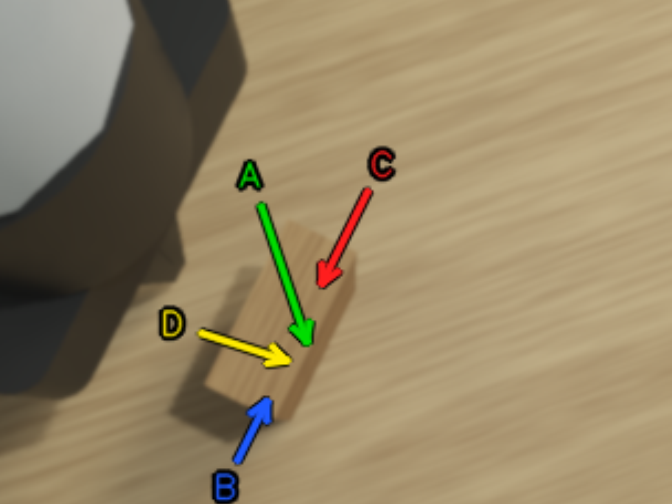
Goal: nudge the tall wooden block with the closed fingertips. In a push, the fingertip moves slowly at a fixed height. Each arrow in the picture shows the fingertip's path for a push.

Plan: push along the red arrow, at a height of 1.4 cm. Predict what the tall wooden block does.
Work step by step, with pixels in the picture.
The push goes from (367, 191) to (322, 283).
In the picture, it goes mostly down.
The center of mass is at (289, 331). Projected to the push's height, it's at (294, 339).
The push's line passes through the center of mass.
Pushing down, through the center of mass, slides it with almost no turn.
Answer: It slides along with almost no turn.
